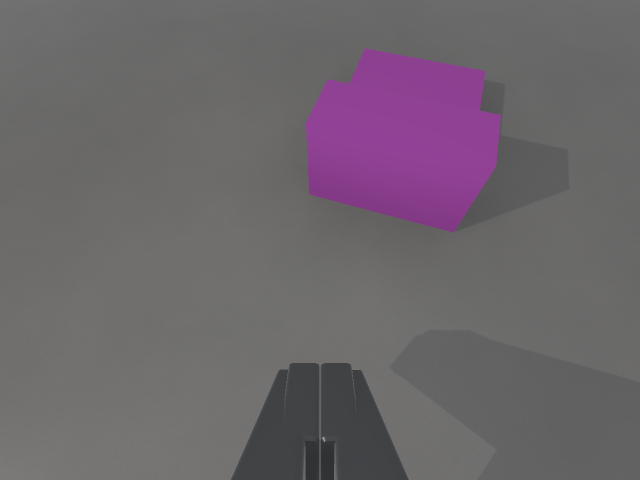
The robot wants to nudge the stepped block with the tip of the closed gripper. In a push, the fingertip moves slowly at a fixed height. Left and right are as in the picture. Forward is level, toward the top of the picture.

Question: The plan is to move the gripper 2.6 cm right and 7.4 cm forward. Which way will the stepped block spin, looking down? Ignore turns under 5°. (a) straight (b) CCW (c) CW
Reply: a
